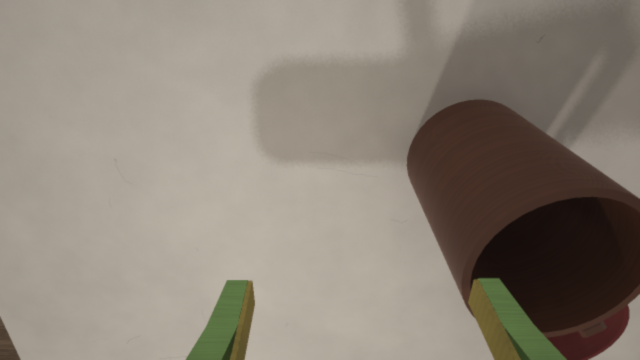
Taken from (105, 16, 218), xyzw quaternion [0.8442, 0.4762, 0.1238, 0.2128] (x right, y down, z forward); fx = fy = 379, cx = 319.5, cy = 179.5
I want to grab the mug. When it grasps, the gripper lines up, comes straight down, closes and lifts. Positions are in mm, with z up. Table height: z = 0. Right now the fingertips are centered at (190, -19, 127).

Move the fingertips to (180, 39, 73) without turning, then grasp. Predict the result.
The fingers miss it, and close on air.

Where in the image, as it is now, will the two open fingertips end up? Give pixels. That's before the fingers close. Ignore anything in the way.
(378, 122) and (552, 121)

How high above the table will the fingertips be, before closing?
73 mm

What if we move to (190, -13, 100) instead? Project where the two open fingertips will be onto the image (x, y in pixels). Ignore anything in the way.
(276, 233) and (459, 232)

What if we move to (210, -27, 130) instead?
(268, 346) and (471, 344)

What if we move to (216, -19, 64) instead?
(303, 231) and (444, 231)

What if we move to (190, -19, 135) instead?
(250, 310) and (479, 309)
